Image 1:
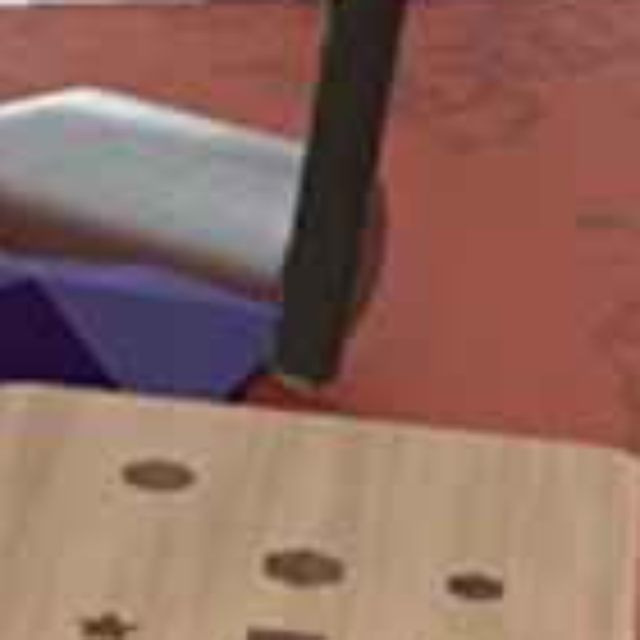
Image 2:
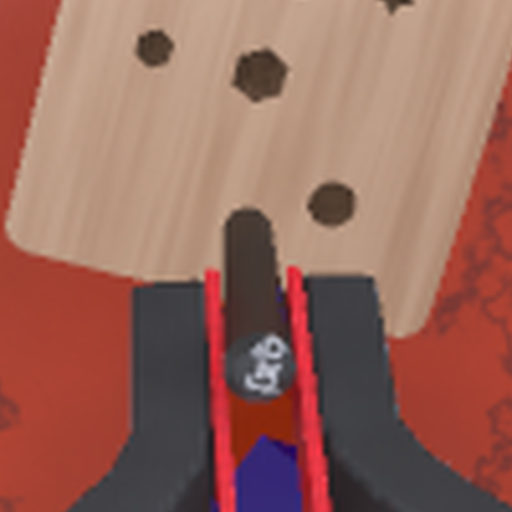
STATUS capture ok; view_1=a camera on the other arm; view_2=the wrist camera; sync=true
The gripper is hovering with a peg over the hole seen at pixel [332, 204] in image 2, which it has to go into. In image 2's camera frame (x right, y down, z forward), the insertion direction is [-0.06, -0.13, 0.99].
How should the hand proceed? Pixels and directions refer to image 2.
Tilt the peg's tail end 11 degrees away from the viewer, pivoting on its tip. Shift the peg 11.1 mm to the right and 2.9 mm away from the viewer. Then slide it straight in.
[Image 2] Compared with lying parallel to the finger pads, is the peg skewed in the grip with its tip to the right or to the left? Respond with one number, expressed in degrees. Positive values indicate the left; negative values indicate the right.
-2
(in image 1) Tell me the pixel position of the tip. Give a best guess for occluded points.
(302, 377)
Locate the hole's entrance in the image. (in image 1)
(158, 475)
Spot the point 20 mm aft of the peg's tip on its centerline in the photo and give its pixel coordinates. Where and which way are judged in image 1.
(339, 165)
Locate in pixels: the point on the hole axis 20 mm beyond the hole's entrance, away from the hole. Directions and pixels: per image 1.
(173, 250)
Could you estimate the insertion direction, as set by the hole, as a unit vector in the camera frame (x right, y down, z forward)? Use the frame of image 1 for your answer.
[-0.06, 0.88, 0.48]
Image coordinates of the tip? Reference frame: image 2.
(247, 229)
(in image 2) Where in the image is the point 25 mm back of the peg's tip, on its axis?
(251, 272)
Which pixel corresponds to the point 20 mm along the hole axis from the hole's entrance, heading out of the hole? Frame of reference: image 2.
(351, 263)
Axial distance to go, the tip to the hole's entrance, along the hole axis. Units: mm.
9.0 mm
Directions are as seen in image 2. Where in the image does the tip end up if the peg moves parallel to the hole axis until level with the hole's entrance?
(243, 204)
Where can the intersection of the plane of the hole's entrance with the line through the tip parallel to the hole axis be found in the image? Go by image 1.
(294, 477)
